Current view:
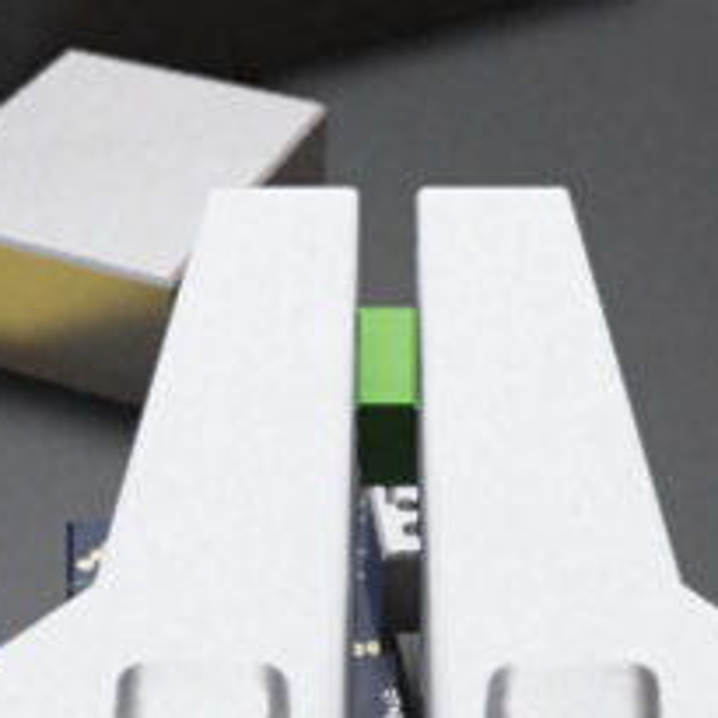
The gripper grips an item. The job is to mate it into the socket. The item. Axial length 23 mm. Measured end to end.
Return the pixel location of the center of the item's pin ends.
(390, 480)

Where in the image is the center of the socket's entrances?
(410, 516)

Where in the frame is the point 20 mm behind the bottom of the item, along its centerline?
(386, 373)

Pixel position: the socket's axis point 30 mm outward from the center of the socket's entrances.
(430, 140)

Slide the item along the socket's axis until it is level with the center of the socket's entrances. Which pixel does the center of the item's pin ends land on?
(388, 534)

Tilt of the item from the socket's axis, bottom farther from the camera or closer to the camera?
farther

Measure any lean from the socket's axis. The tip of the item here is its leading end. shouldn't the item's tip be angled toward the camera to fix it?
yes

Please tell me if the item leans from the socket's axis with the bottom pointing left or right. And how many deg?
right, 1 deg

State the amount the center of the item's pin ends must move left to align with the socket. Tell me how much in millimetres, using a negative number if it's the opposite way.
-1

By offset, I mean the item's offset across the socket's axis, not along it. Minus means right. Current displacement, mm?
1 mm

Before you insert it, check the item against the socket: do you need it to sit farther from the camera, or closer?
Farther

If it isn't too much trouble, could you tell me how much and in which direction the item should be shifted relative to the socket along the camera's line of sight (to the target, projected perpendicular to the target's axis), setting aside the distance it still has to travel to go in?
2 mm away from the camera

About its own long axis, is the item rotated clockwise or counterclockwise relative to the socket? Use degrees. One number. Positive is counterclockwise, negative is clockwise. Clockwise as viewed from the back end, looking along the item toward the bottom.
-8
